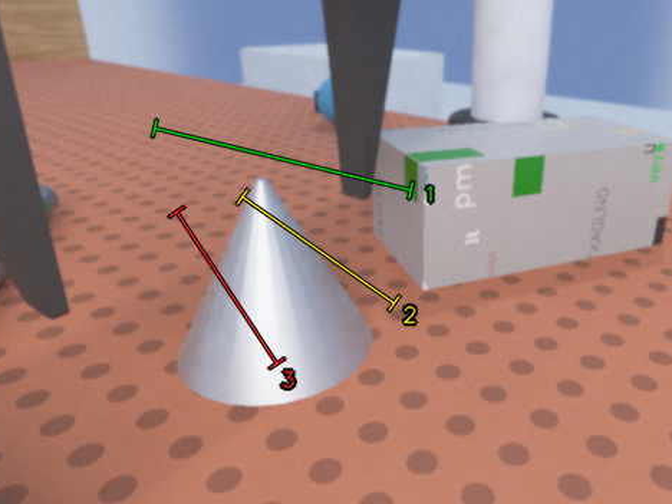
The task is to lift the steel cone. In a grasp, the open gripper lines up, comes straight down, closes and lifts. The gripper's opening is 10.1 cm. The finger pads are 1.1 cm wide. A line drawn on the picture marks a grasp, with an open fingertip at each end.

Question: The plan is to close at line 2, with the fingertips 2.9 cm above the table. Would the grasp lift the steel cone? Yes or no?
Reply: No
